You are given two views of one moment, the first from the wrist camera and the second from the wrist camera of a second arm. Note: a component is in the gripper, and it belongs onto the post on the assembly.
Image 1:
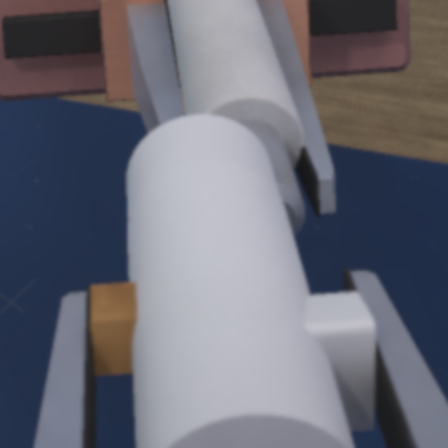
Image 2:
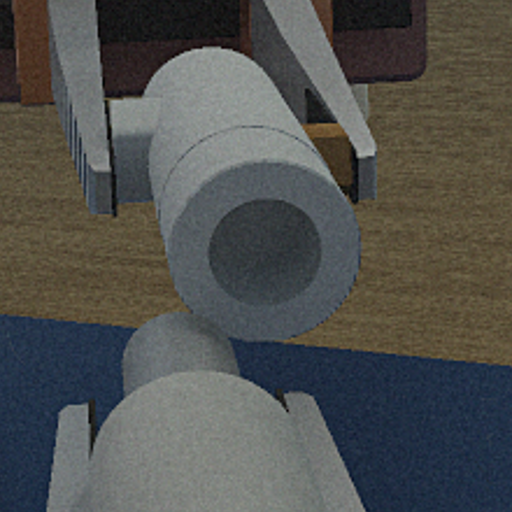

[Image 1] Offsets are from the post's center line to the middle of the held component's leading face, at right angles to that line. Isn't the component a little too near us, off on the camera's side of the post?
Yes
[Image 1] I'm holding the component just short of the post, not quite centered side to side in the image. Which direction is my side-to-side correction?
Rightward.
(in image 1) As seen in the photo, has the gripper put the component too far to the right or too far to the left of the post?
It has put it too far to the left.
